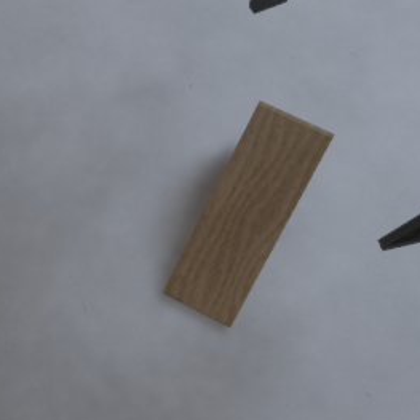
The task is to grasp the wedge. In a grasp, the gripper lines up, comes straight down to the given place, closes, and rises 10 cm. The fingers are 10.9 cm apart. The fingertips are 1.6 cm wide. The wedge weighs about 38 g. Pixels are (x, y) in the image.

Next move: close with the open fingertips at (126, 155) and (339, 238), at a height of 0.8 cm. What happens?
It's held firmly, and lifts cleanly.
